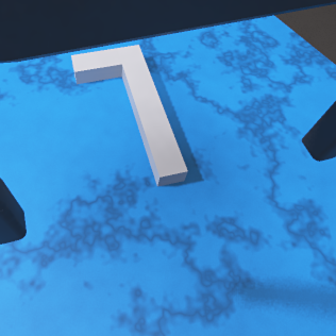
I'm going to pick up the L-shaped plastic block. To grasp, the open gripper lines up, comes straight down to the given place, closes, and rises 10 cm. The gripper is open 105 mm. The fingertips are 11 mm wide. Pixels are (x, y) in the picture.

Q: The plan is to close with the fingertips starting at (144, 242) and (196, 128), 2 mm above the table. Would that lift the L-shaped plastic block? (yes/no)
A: no
